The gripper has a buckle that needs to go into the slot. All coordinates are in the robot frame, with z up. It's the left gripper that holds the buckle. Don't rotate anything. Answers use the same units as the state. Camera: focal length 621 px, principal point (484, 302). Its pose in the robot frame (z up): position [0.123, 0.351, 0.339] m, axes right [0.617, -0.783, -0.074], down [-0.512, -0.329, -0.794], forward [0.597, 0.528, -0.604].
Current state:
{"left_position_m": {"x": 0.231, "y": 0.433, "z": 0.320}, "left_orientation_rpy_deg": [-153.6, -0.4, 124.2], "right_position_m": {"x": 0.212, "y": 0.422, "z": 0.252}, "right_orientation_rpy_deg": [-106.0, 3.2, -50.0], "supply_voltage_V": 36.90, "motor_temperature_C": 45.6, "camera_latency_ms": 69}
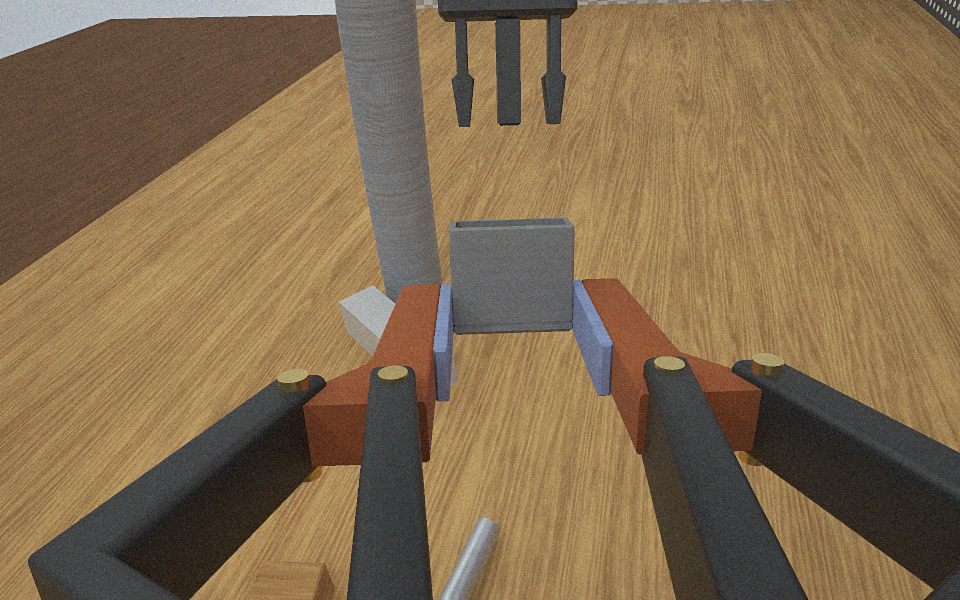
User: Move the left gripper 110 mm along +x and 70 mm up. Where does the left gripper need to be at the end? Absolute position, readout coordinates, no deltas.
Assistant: {"x": 0.341, "y": 0.433, "z": 0.390}
